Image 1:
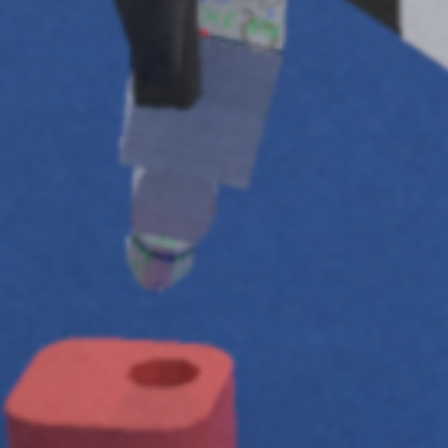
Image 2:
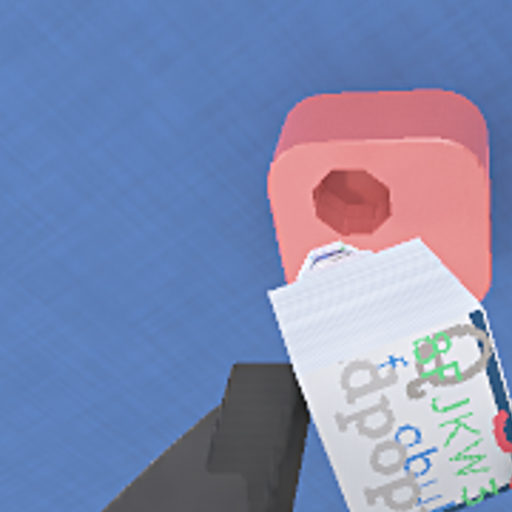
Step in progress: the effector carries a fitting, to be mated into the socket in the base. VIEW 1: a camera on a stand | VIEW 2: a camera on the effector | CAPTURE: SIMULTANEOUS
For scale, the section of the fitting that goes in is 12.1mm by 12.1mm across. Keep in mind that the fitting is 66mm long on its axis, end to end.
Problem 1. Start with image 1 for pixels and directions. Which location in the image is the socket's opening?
(163, 373)
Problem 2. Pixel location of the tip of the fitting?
(153, 277)
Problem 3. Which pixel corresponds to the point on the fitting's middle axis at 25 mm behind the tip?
(176, 180)
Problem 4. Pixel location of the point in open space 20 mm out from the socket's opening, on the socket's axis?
(157, 277)
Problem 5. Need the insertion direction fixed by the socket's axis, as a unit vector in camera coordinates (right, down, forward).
[-0.02, 0.86, 0.51]
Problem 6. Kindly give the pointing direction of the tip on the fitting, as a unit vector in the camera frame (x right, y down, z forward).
[-0.29, 0.61, 0.74]
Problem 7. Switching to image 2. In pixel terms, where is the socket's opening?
(352, 203)
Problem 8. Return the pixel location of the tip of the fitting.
(331, 269)
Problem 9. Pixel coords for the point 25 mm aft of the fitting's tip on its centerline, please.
(357, 316)
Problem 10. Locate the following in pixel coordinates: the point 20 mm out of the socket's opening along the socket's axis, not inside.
(340, 266)
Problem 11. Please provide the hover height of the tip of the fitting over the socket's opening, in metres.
0.0190
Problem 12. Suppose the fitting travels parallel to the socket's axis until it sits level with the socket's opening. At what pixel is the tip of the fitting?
(342, 209)
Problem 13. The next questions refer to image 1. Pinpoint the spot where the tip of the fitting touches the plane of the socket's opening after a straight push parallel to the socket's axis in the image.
(159, 368)
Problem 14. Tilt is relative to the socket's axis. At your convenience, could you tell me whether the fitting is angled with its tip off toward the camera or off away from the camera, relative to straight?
Away
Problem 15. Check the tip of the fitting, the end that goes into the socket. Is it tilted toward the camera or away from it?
Away from it
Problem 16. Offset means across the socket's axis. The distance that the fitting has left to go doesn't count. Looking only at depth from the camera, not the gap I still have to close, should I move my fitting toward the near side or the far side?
Toward the near side.
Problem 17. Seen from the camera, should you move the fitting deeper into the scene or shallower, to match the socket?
Shallower
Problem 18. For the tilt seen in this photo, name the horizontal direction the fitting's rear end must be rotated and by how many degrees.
Left, 12°
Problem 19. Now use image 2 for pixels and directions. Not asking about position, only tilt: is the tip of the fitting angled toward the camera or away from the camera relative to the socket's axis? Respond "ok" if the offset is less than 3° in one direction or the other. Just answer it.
Away
